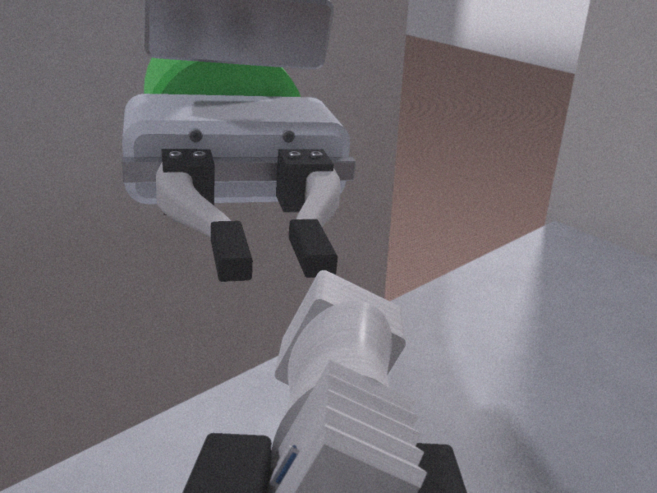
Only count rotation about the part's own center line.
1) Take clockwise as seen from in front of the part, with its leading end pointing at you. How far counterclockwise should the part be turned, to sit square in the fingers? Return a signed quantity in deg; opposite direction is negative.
-25

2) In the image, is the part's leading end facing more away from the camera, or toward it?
Away
